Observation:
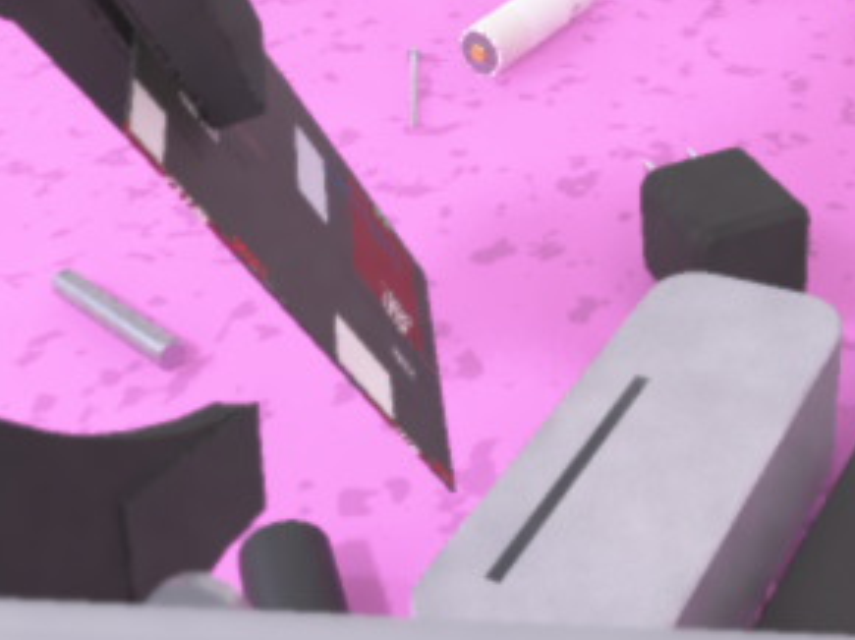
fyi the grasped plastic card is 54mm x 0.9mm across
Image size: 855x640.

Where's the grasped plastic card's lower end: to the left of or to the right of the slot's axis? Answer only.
Left

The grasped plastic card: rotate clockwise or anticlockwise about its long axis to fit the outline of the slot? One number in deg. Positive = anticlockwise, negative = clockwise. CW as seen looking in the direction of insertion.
-36

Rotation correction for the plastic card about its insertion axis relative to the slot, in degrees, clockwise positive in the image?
+36

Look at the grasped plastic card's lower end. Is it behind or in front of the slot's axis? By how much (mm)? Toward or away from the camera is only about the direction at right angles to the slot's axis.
Behind, 23.3 mm

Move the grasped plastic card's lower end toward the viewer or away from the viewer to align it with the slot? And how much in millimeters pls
Toward, 23.3 mm

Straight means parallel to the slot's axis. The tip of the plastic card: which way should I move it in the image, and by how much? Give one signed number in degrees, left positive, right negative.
17°

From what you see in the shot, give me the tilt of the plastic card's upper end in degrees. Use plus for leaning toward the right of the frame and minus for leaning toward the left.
-17°

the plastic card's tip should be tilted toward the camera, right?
yes

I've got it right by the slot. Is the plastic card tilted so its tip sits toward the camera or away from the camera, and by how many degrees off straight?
Tip away from the camera, 12°
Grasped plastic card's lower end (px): (438, 375)
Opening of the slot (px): (574, 469)
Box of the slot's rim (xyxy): [483, 374, 650, 583]
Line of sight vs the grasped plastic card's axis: 45°
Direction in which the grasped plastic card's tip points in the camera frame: [0.33, 0.51, 0.79]
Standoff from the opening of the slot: 8.2 mm
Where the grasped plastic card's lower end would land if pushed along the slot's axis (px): (445, 408)
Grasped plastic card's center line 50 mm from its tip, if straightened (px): (381, 129)
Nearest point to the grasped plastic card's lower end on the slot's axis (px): (569, 435)
